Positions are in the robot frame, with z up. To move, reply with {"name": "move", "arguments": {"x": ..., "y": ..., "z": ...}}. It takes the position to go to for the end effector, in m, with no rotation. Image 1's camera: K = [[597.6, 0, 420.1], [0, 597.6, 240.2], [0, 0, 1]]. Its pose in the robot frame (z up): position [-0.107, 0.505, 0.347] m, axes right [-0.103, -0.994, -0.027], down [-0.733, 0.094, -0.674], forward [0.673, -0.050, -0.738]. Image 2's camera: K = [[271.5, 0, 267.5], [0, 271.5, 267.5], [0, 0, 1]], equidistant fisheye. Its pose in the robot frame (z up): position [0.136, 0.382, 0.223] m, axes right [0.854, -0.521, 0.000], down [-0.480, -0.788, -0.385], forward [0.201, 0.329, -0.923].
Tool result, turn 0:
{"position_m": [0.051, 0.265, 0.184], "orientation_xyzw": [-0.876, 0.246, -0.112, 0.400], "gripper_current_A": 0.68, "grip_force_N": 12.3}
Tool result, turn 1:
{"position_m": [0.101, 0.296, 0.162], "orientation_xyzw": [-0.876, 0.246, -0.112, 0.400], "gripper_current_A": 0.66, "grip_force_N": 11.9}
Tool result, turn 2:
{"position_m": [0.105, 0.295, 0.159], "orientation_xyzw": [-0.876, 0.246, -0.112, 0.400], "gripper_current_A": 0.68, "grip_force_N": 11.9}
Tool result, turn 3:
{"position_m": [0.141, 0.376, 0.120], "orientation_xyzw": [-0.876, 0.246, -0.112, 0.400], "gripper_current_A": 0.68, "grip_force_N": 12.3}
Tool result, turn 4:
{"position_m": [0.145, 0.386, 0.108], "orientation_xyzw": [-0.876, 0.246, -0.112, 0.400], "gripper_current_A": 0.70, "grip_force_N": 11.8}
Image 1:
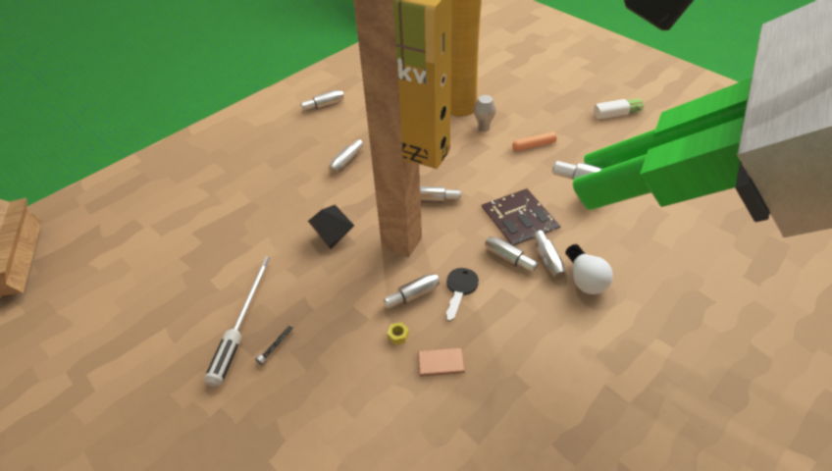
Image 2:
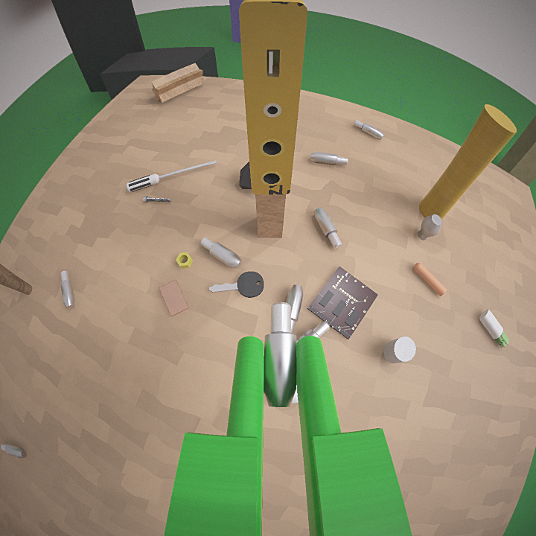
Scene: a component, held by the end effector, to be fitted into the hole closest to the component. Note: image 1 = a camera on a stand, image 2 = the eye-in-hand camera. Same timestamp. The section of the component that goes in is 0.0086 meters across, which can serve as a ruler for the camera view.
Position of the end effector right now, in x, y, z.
[0.145, 0.386, 0.108]
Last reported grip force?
11.8 N
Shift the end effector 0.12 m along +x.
{"name": "move", "arguments": {"x": 0.265, "y": 0.386, "z": 0.108}}
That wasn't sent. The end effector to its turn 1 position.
{"name": "move", "arguments": {"x": 0.101, "y": 0.296, "z": 0.162}}
